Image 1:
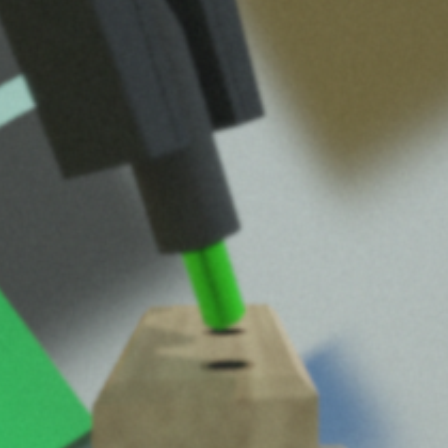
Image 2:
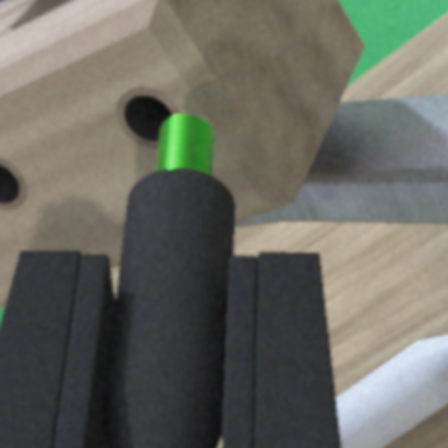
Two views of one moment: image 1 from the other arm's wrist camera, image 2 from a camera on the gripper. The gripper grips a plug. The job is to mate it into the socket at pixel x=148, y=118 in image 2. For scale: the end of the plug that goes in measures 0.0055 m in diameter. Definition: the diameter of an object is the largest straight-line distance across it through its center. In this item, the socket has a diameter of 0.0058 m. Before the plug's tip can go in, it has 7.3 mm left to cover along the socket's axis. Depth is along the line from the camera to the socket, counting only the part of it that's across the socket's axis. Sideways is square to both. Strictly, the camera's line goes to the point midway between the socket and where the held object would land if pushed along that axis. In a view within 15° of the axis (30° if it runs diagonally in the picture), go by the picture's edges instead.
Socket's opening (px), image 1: [227, 365]
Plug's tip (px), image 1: [226, 323]
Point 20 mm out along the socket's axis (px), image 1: [227, 218]
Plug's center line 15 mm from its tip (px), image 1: [190, 208]
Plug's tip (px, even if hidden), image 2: [187, 129]
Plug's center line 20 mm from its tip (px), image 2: [175, 277]
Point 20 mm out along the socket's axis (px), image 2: [79, 221]
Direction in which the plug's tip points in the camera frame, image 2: [0.01, -0.75, 0.66]
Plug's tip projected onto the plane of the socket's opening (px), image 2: [209, 94]
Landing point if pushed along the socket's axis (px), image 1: [227, 381]

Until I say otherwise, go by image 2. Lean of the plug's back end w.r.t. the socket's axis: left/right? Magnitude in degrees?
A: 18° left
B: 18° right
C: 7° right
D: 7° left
B

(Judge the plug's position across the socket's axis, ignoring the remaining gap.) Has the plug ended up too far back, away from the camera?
No

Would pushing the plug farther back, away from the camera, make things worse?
No

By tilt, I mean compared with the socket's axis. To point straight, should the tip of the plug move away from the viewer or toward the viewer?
away

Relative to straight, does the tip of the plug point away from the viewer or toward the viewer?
toward

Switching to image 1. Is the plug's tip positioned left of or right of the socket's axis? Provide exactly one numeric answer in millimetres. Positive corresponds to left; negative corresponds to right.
0.1

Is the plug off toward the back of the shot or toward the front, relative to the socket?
Toward the front
